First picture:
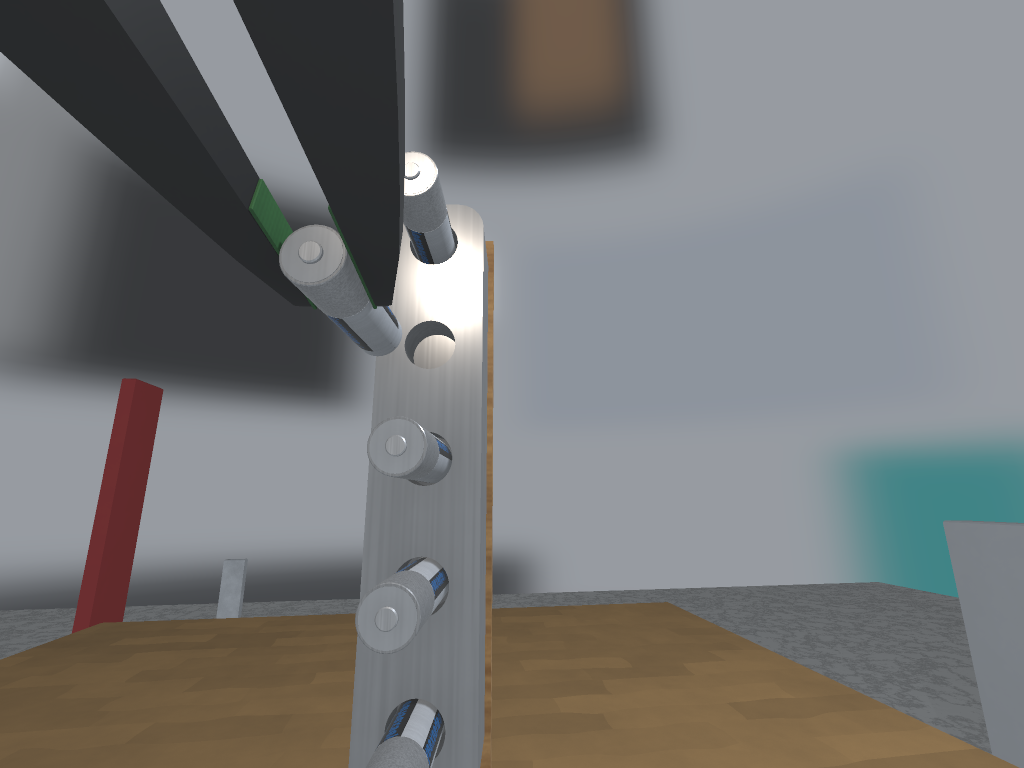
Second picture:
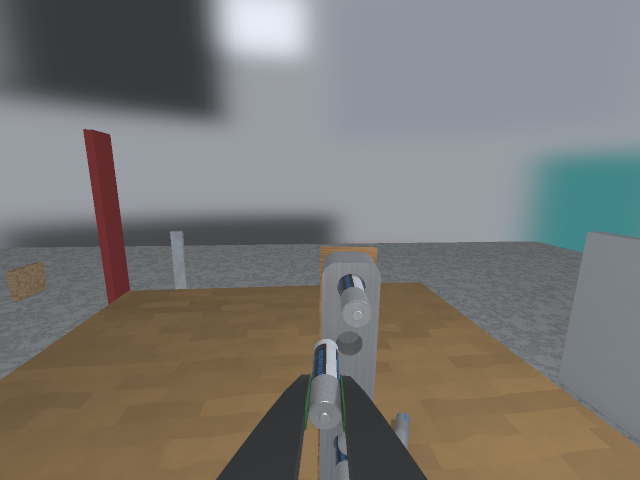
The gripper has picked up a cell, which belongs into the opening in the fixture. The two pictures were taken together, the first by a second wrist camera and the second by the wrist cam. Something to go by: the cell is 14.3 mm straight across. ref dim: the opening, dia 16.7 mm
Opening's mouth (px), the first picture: x=429, y=344
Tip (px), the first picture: x=379, y=334
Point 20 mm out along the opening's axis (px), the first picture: x=417, y=322
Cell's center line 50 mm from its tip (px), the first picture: x=312, y=253
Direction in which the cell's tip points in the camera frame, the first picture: [0.01, 0.24, 0.97]
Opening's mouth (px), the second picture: x=349, y=343
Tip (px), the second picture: x=326, y=349
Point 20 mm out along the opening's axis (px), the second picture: x=351, y=363
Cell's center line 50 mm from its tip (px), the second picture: x=325, y=416
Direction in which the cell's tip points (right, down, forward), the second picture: [0.03, -0.20, 0.98]
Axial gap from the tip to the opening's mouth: 8.0 mm
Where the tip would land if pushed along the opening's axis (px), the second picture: x=326, y=342
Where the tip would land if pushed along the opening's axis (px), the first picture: x=386, y=342
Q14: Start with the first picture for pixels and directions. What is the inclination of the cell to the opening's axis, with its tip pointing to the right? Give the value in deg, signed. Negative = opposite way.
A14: 0.0
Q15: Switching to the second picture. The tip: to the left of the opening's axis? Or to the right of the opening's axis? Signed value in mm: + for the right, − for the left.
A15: -14.2
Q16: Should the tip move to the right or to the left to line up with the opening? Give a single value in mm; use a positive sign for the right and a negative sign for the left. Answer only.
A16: 14.2
